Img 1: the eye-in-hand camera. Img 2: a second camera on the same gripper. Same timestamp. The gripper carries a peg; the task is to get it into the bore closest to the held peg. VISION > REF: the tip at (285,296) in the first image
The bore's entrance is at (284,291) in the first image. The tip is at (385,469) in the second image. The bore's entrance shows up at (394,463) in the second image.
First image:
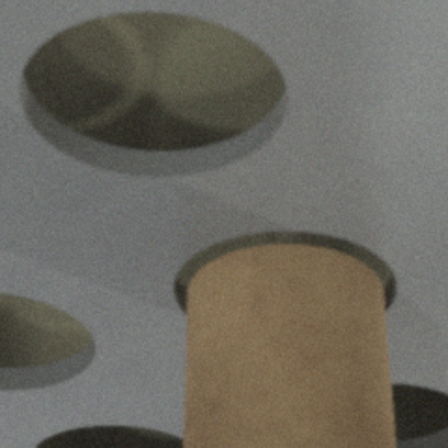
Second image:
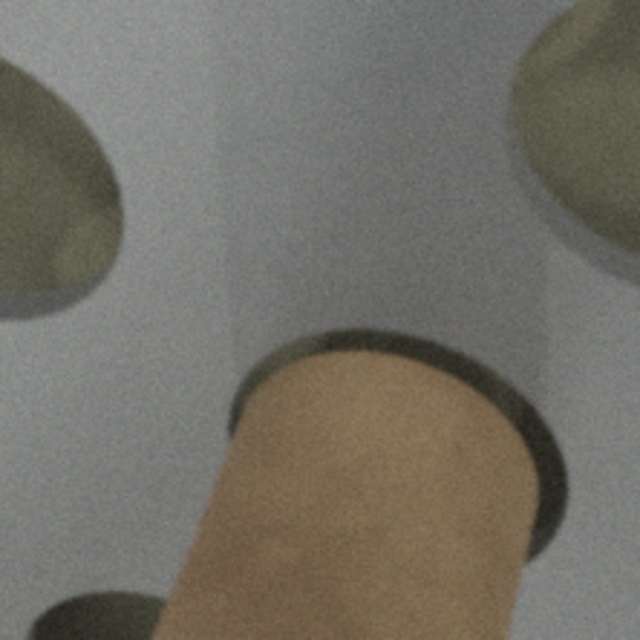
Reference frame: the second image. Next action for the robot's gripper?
It's lined up and straight, so guide it straight in.
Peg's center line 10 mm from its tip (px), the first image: (287,378)
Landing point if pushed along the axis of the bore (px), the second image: (386,467)
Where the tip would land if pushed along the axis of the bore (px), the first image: (285,295)
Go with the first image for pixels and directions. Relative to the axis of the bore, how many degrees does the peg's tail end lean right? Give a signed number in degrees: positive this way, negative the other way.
0
